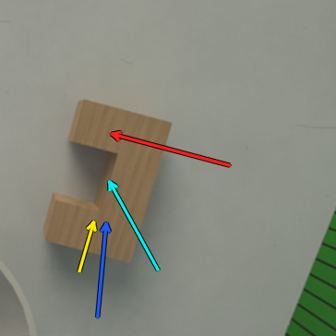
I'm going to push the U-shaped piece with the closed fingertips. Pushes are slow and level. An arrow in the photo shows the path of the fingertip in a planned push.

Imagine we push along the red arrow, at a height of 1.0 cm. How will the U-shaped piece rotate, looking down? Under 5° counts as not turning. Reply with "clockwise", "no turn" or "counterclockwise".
counterclockwise

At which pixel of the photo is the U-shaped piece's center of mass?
(108, 180)

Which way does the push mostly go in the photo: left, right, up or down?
left

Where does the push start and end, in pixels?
From (229, 165) to (112, 134)
